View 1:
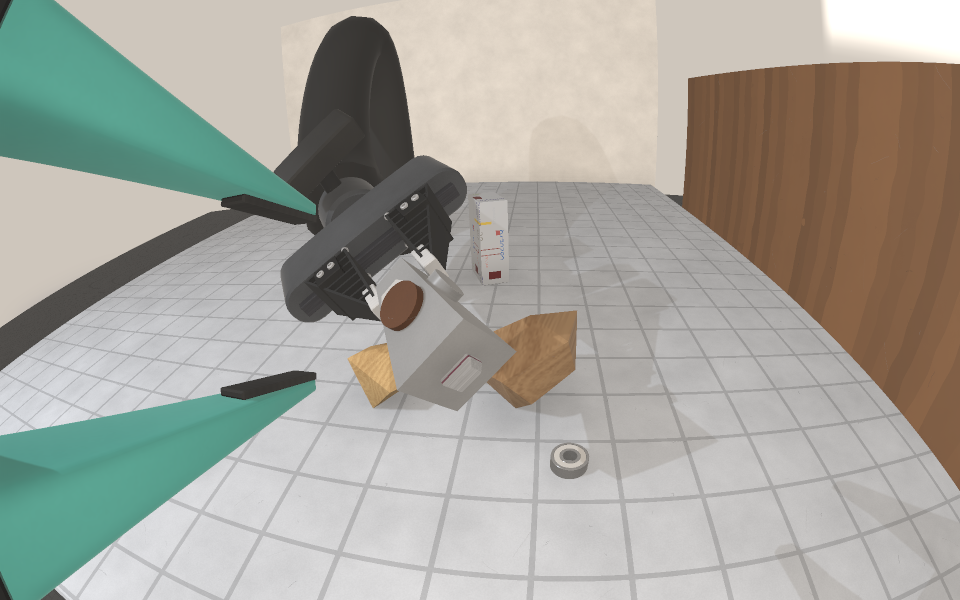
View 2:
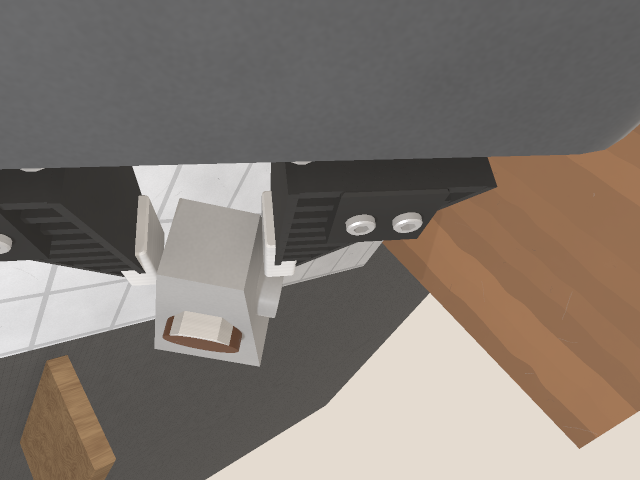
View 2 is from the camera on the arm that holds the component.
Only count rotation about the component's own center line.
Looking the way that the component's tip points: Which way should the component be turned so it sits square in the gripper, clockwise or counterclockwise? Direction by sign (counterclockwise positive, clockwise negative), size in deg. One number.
14
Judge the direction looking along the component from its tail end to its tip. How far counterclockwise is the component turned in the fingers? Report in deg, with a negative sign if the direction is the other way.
-14
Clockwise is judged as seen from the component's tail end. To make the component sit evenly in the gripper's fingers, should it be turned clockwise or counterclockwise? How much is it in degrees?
counterclockwise, 14°
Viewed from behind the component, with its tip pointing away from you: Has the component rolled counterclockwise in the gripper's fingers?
no
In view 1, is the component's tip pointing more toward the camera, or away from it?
toward
